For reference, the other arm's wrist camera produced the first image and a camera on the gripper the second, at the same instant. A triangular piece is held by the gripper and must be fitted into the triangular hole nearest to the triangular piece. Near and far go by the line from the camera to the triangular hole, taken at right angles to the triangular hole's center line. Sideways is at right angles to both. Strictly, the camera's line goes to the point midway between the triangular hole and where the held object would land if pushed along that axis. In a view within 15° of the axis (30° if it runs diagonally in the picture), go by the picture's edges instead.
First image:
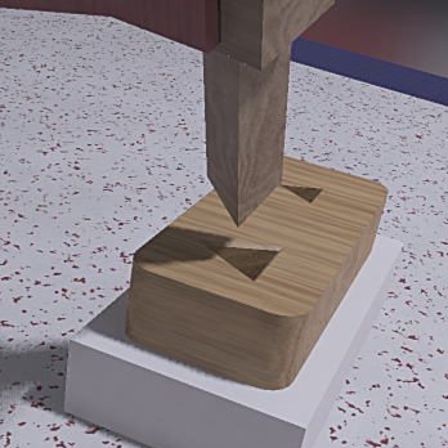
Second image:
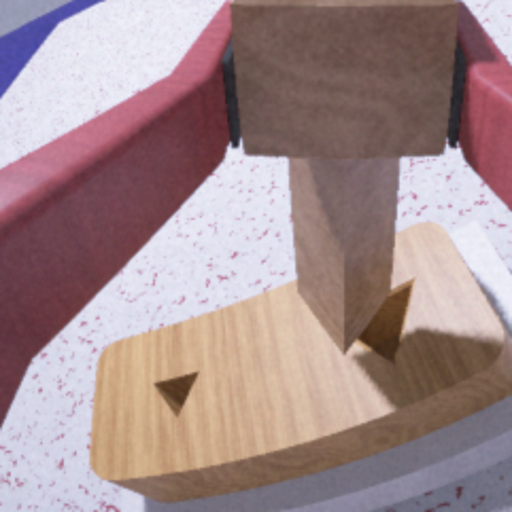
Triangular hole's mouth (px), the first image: [245, 255]
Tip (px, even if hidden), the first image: [242, 196]
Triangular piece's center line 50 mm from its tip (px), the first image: [244, 43]
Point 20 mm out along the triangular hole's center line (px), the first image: [258, 189]
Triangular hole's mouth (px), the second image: [376, 321]
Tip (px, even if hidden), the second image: [344, 314]
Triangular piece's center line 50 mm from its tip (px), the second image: [344, 143]
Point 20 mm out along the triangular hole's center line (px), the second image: [341, 285]
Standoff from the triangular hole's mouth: 16 mm
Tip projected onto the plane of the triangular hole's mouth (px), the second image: [372, 340]
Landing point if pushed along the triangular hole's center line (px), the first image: [232, 247]
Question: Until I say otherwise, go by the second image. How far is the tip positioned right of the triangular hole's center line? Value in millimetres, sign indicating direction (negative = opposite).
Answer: -4
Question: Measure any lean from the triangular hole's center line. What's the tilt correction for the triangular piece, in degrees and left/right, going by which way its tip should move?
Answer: 24° right
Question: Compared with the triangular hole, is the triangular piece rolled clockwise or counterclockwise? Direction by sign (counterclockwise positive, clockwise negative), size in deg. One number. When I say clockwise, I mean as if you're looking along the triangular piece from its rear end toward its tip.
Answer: -13
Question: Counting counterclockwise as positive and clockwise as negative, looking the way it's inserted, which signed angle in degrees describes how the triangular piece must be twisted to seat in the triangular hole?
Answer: 13°
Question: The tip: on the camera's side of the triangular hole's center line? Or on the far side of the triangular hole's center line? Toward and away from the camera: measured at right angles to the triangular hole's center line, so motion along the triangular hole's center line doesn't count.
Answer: Camera's side
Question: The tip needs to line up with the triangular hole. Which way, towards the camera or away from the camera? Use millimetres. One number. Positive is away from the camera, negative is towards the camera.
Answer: 4
